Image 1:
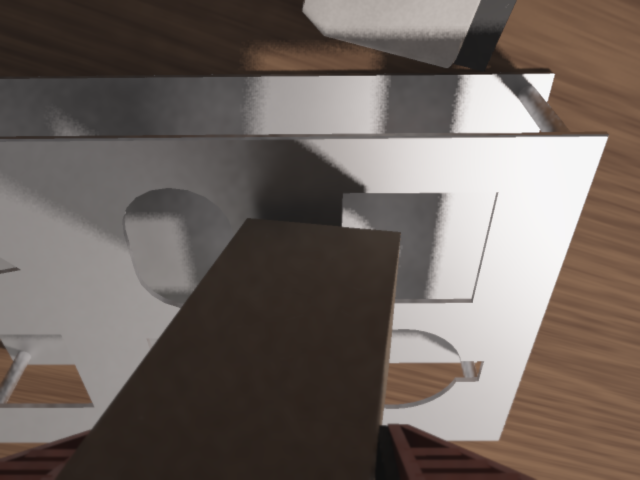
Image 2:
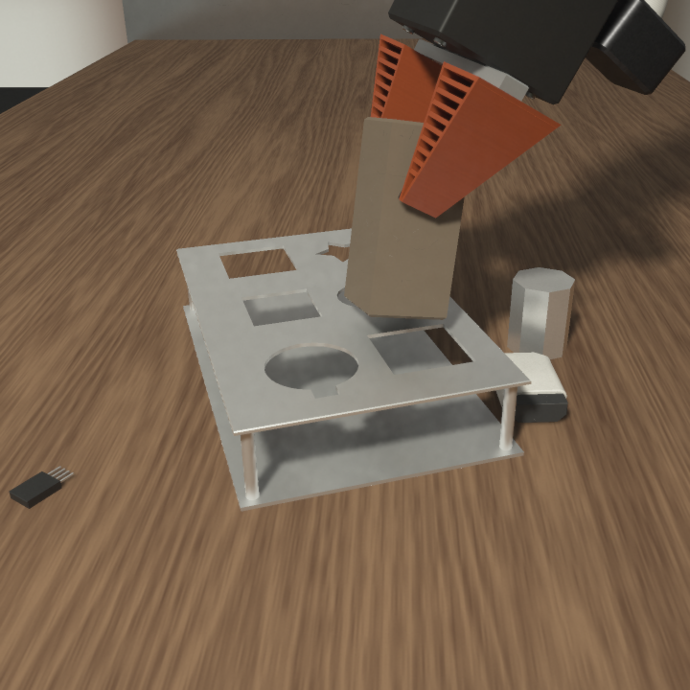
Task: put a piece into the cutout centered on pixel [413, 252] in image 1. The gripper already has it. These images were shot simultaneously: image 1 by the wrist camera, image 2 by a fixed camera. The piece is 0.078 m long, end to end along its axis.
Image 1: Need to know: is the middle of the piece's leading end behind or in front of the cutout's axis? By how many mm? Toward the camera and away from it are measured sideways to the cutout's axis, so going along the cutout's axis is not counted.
1 mm behind
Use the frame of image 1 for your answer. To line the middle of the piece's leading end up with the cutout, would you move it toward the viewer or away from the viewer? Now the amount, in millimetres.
1 mm toward
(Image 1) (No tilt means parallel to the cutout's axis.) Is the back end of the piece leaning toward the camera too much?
Yes
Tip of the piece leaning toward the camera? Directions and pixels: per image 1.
No
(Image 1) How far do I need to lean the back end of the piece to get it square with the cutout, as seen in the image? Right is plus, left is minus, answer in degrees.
9°
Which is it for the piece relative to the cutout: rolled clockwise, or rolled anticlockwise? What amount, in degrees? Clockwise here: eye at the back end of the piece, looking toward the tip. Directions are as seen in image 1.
0°
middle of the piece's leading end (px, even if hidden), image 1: x=322, y=287
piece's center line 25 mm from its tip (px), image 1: x=298, y=355
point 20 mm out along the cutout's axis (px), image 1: x=425, y=312
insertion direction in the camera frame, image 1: [0.00, -0.62, 0.78]
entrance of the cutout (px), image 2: x=420, y=347
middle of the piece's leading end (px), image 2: x=393, y=309
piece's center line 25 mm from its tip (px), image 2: x=401, y=251
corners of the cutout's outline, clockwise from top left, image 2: x=366, y=335, x=443, y=323, x=476, y=361, x=394, y=374
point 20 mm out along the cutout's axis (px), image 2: x=421, y=304
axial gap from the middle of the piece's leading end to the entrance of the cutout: 8 mm
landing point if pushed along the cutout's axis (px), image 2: x=393, y=326
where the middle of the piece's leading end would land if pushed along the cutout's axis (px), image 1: x=322, y=265
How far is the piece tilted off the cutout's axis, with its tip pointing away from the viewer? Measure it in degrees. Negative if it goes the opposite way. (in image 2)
-14
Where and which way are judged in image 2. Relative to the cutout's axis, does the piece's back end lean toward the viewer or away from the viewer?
away
